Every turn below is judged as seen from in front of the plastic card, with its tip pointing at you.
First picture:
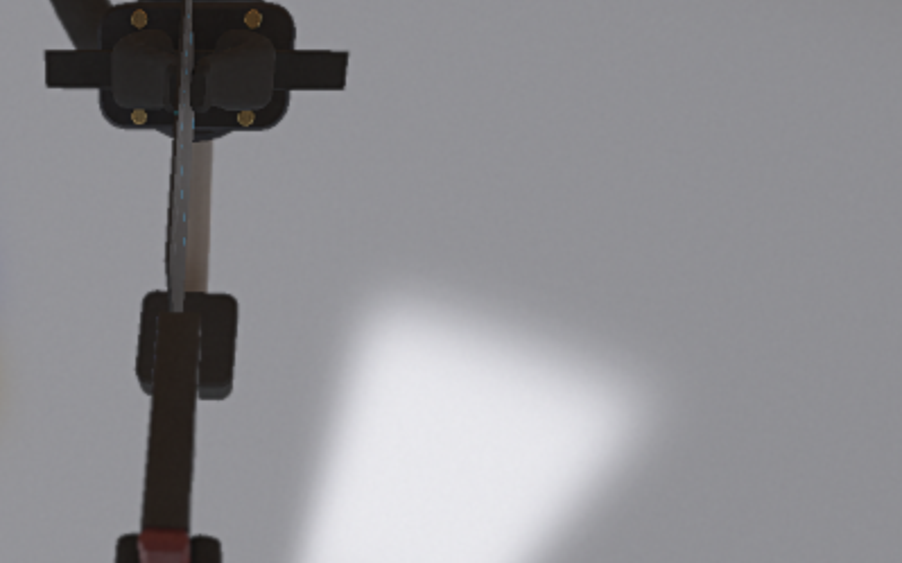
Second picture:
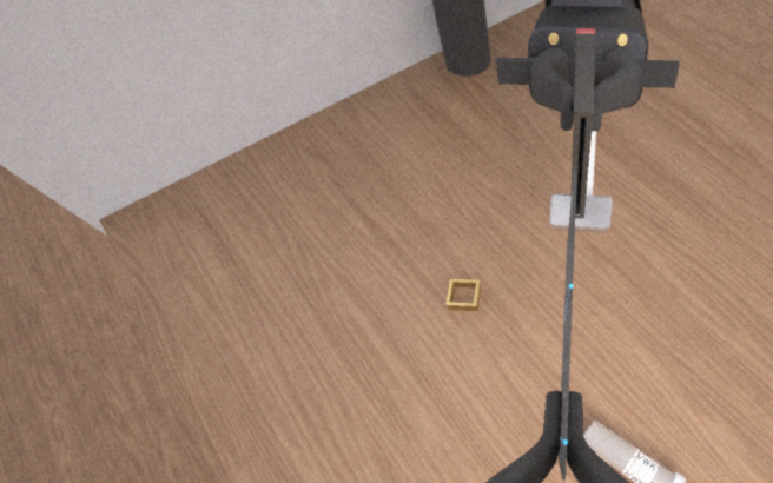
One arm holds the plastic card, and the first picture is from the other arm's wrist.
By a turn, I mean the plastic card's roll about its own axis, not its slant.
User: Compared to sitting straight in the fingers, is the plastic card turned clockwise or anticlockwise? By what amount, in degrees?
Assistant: 1.8° anticlockwise
